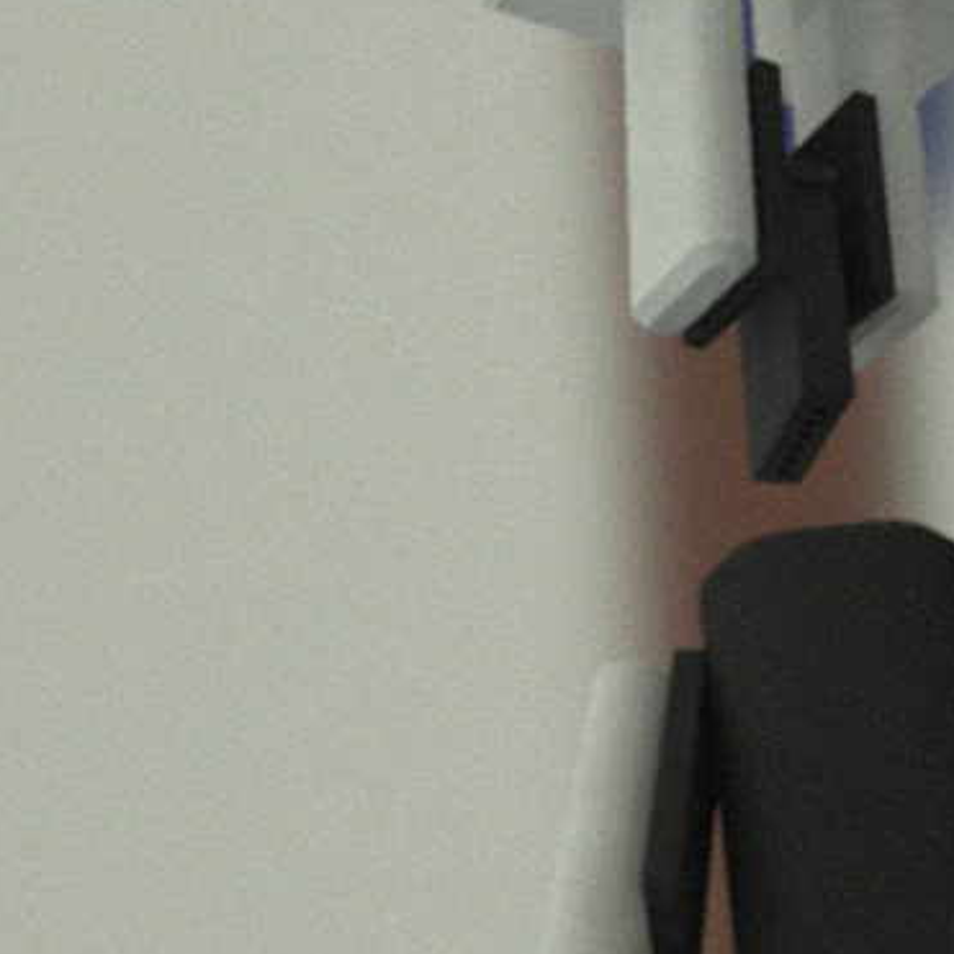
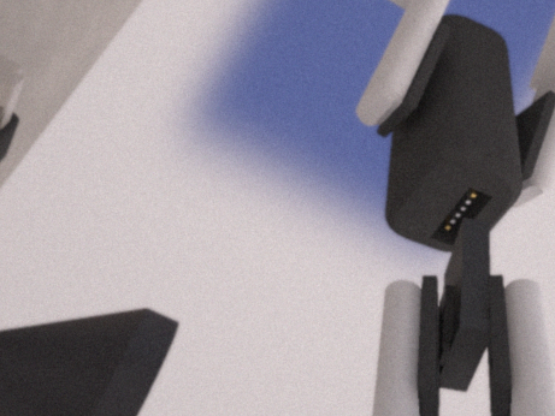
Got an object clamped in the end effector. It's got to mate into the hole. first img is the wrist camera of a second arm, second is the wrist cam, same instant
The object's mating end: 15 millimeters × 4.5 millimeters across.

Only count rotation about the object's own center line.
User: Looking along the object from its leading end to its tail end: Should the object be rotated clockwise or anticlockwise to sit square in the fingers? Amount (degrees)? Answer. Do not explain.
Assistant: Clockwise, 14 degrees
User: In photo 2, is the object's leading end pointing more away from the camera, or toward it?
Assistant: Away
